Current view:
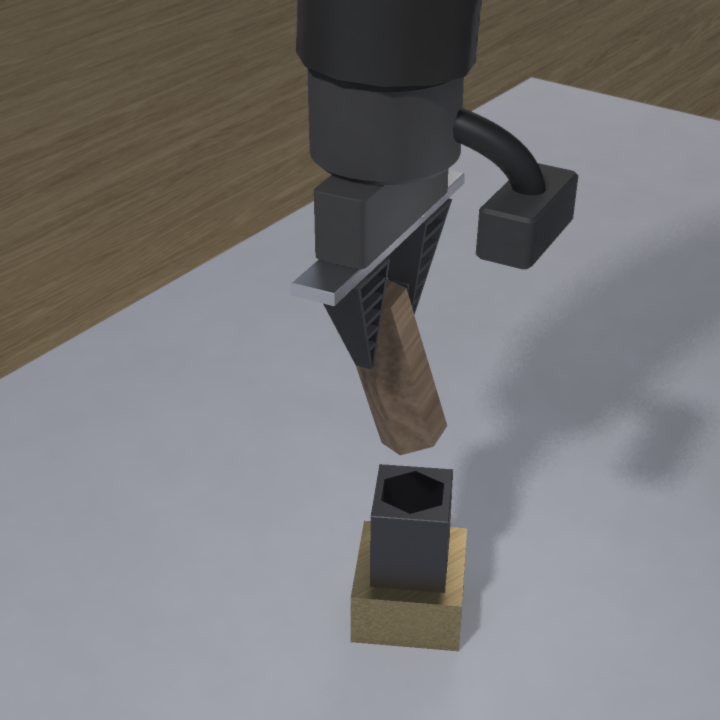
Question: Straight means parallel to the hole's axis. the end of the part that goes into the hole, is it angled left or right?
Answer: right
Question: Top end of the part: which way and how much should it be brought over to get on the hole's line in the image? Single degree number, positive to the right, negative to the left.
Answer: 16°
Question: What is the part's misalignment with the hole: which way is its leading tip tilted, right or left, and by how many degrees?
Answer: Right, 16 degrees
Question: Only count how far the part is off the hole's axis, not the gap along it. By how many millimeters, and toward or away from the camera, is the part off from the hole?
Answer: 1.7 mm toward the camera.
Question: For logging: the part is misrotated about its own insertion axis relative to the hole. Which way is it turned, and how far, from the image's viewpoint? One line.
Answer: clockwise 21 degrees
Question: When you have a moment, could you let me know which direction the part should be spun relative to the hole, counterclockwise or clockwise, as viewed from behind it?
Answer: Counterclockwise
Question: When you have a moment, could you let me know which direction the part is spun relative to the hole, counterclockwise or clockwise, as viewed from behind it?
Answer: Clockwise
